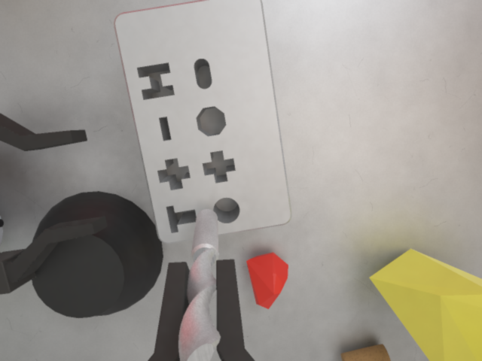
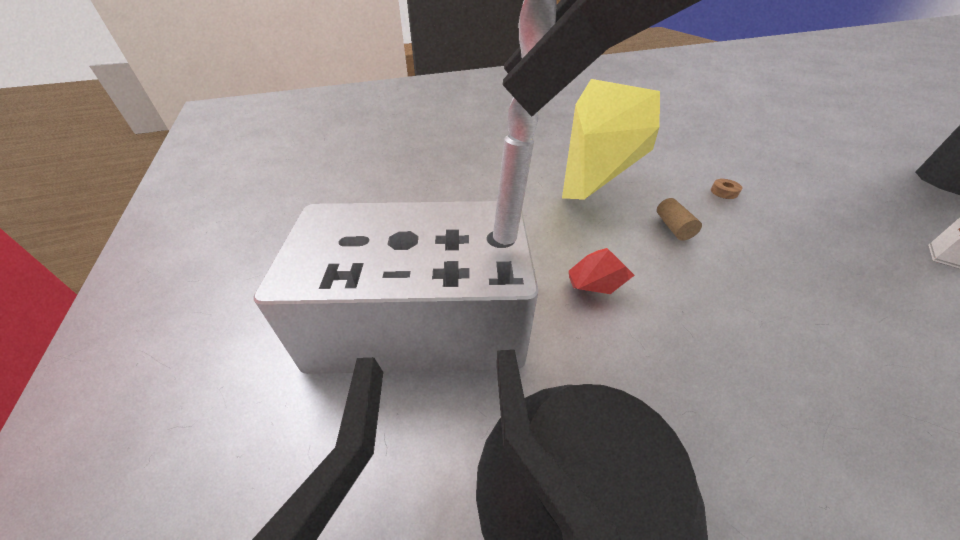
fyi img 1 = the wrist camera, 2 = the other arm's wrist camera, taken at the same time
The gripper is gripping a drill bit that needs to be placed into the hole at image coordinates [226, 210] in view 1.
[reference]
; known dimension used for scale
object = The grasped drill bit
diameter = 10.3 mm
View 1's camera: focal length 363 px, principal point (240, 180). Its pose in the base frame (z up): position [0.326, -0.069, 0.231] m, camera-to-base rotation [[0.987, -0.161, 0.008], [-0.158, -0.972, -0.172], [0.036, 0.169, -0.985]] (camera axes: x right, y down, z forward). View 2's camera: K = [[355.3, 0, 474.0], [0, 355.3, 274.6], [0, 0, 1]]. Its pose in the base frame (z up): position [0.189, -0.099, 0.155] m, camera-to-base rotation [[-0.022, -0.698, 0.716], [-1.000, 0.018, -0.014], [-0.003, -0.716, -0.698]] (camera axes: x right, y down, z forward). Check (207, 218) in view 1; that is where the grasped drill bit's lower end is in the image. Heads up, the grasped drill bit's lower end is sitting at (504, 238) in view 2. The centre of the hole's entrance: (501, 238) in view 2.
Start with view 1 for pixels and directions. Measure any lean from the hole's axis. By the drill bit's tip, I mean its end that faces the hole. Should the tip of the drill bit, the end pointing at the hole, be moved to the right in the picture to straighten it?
Yes
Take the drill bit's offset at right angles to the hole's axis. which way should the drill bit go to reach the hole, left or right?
right
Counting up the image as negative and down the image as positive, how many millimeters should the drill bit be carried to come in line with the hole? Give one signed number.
-2 mm
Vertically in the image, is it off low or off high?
Low
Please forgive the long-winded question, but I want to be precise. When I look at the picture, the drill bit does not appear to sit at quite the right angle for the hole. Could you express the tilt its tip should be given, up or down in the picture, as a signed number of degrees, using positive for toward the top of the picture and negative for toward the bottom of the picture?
-4°
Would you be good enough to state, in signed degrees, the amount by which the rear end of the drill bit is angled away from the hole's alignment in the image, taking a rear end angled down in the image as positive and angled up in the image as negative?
+4°
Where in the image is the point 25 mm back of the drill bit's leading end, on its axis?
(205, 238)
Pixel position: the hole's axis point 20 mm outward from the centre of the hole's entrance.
(226, 221)
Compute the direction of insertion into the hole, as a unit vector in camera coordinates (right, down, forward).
[-0.04, -0.17, 0.99]
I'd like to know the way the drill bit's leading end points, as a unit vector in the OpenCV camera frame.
[-0.07, -0.23, 0.97]
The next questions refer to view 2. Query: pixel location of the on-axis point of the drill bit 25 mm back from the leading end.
(512, 185)
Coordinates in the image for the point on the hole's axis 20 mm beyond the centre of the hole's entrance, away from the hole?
(503, 201)
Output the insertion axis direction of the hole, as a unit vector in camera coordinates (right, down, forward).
[0.00, 0.72, 0.70]
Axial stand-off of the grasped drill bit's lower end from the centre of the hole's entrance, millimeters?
8 mm
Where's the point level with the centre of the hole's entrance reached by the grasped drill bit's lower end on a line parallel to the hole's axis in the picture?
(503, 252)
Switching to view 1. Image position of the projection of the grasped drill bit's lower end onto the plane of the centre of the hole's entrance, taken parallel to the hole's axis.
(207, 214)
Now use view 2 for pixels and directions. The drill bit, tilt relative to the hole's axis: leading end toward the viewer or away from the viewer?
Toward
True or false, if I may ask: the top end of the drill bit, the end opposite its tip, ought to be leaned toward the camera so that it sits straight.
True
